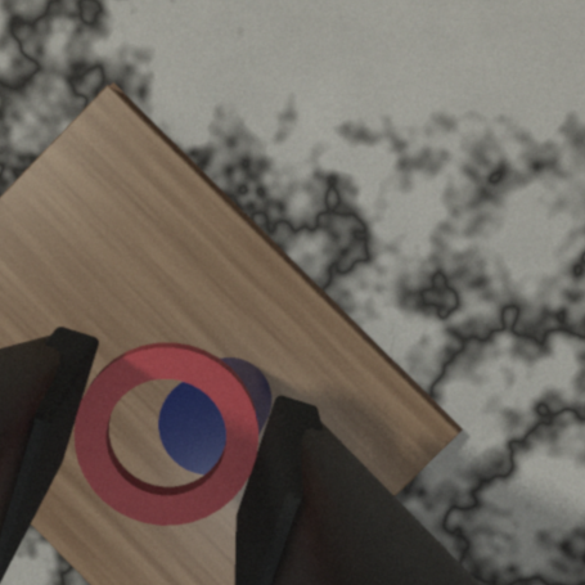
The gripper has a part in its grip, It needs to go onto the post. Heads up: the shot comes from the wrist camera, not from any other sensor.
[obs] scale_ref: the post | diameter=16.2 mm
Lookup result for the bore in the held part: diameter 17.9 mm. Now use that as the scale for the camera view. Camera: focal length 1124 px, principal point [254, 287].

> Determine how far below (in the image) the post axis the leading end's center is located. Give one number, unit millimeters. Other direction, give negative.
-0.7
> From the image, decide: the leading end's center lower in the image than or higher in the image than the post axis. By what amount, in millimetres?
higher, 0.7 mm
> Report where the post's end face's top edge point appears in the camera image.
[207, 375]
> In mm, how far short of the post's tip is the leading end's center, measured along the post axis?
Hard to tell from nearly end-on: about 4 to 24 mm. A side view would settle it.
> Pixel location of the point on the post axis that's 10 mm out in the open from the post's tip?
[200, 434]
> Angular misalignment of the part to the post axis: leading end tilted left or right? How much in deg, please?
left, 5 degrees
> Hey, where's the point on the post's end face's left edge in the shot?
[158, 424]
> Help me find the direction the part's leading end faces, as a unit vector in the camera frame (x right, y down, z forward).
[-0.01, -0.16, 0.99]
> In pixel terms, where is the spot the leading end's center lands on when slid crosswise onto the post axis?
[199, 435]
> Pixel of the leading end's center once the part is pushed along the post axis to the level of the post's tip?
[178, 420]
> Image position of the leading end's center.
[168, 430]
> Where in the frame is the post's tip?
[208, 425]
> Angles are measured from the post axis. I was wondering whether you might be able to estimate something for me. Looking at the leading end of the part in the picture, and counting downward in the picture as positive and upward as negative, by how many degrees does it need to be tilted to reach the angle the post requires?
+8°
